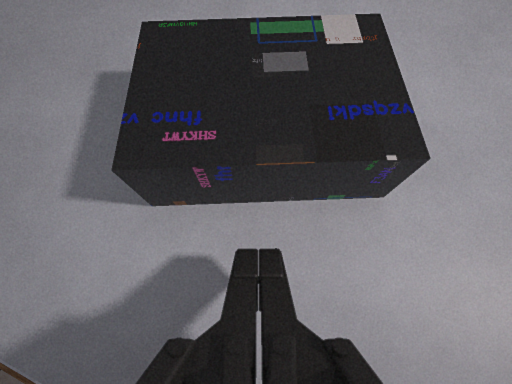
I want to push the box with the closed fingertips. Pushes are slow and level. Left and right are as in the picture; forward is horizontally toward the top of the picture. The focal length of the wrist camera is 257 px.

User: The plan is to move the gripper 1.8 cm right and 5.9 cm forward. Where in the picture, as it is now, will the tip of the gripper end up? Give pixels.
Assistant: (291, 146)

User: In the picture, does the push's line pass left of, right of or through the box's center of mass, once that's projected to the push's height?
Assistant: Right of it

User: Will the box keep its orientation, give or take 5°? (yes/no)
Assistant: no
